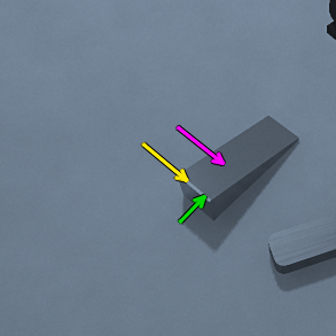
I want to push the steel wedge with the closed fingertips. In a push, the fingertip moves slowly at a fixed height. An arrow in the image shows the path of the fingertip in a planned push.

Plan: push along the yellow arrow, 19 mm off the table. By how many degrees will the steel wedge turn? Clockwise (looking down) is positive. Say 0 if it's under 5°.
-8
